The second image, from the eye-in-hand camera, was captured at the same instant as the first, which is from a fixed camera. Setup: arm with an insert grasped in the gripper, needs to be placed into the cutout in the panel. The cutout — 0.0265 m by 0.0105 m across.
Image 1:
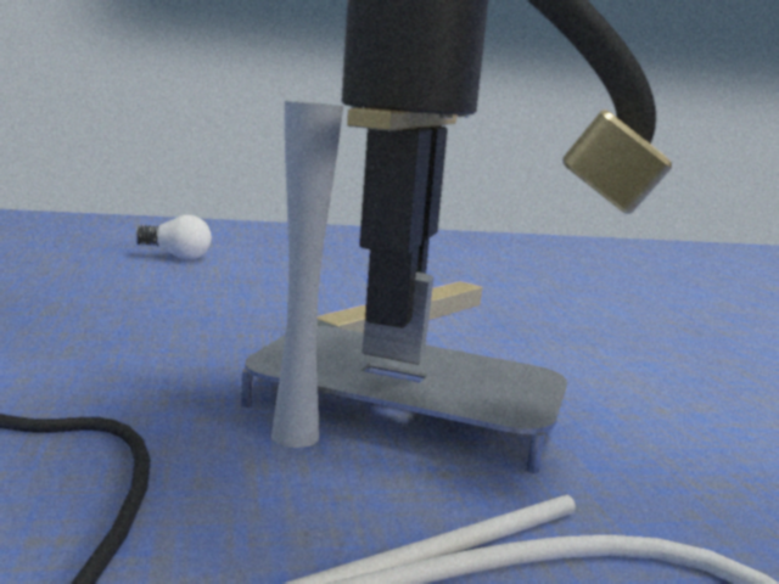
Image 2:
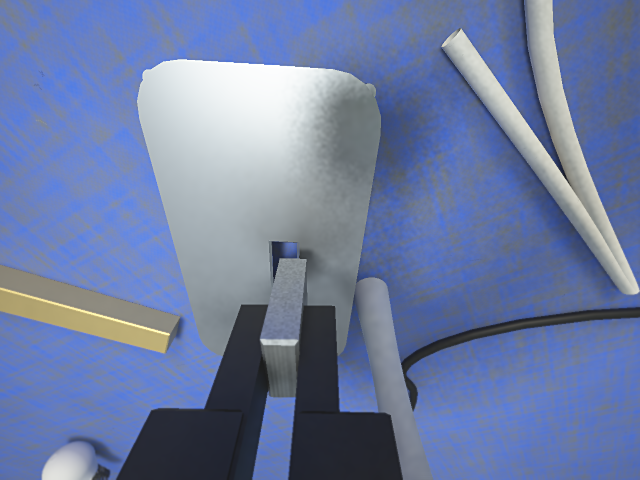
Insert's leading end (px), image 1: [392, 356]
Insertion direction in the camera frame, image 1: [-0.09, 0.96, 0.27]
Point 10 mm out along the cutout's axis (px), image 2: [281, 284]
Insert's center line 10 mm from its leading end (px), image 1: [395, 335]
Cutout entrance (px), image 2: [284, 269]
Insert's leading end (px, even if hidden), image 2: [294, 283]

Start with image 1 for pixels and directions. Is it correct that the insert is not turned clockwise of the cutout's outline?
Yes

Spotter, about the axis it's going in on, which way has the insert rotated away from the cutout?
Counterclockwise
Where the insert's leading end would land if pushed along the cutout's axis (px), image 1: [391, 376]
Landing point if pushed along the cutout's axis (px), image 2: [296, 269]
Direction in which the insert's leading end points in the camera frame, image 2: [0.01, -0.51, 0.86]
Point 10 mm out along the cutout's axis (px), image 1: [396, 351]
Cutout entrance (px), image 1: [394, 372]
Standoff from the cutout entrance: 9 mm
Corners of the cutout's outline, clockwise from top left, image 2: [271, 242], [296, 244], [296, 292], [273, 291]

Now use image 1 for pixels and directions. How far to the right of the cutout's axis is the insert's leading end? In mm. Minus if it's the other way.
-1

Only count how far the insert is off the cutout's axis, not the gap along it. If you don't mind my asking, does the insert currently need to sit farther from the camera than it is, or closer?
farther

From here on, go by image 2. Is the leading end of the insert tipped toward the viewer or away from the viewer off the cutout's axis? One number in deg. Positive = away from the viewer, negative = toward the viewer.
+0.9

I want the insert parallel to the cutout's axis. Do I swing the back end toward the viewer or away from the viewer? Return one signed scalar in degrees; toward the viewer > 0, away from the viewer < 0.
-0.9
